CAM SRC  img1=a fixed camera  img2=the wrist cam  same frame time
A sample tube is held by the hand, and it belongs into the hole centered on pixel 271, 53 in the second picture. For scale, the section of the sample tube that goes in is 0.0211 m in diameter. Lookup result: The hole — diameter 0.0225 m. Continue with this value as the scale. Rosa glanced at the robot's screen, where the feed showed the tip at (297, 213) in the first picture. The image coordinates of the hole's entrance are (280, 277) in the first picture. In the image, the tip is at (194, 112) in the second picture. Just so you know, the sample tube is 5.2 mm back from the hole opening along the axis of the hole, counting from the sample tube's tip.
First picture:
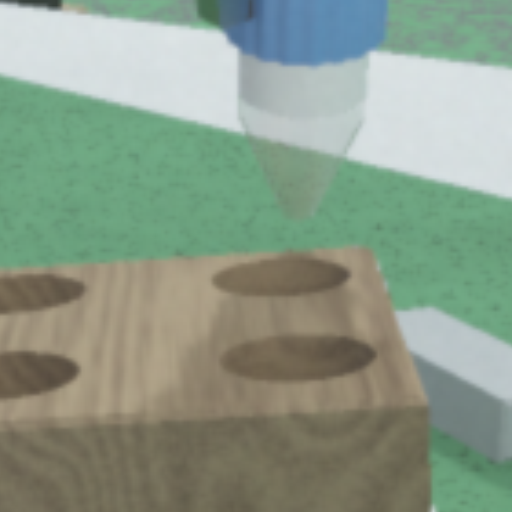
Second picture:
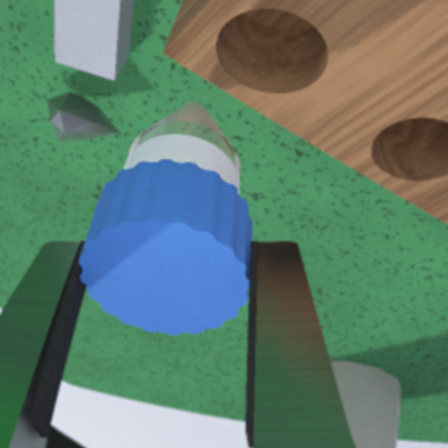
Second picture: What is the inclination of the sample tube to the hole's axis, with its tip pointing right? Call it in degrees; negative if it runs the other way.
-4
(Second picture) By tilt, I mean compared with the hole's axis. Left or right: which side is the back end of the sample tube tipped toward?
Right
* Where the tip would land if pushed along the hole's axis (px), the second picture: (199, 94)
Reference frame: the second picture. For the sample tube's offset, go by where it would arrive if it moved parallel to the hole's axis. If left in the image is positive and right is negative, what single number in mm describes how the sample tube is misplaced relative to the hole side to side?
+12.6 mm
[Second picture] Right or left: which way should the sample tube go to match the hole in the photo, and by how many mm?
Right, 12.6 mm
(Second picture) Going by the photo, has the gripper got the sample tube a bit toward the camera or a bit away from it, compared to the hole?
A bit away from the camera, 16.7 mm.
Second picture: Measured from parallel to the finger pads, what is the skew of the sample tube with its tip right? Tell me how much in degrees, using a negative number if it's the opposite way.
0
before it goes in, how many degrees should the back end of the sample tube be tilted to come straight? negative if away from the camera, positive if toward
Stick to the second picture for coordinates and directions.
-15°
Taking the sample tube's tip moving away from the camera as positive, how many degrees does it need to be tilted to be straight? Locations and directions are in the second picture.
-15°
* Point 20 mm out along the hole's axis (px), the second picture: (257, 128)
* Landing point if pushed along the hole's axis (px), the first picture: (299, 242)
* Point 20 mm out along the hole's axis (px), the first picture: (274, 156)
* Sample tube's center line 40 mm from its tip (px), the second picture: (169, 247)
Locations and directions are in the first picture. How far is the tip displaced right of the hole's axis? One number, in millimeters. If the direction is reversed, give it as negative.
3.3
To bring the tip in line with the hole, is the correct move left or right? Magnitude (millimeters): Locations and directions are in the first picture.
Left, 3.3 mm
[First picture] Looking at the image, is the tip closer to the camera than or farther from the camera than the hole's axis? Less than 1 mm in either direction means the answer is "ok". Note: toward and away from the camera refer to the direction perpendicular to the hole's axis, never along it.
Farther
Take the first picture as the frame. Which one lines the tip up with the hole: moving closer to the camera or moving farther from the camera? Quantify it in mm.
Closer, 20.7 mm
